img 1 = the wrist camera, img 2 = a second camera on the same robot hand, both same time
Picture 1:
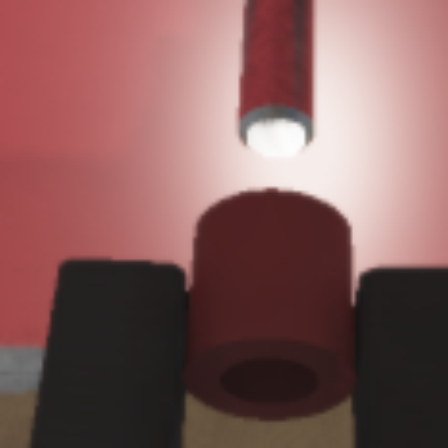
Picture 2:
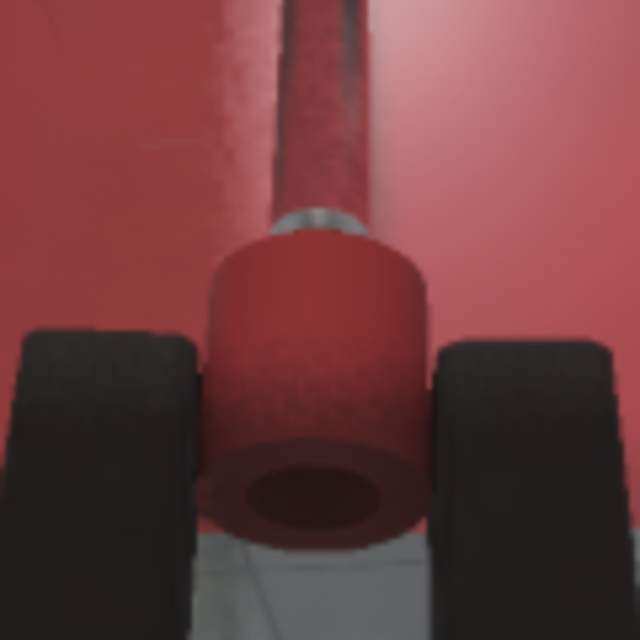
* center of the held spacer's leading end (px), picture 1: (273, 234)
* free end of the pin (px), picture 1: (276, 138)
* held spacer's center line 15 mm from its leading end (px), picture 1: (269, 380)
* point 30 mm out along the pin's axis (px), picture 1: (268, 436)
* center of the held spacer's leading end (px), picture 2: (318, 293)
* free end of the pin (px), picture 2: (319, 249)
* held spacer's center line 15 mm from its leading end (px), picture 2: (313, 496)
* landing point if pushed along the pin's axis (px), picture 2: (320, 206)
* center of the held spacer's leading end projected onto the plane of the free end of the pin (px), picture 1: (274, 171)

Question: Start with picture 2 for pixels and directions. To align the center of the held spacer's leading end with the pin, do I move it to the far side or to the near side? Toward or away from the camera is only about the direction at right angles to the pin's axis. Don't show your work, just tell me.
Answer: far side

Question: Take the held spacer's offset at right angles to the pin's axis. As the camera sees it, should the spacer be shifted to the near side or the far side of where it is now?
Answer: the far side

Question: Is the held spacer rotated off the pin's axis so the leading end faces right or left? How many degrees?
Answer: 0°

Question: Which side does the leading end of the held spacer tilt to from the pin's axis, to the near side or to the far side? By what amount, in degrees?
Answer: 0°
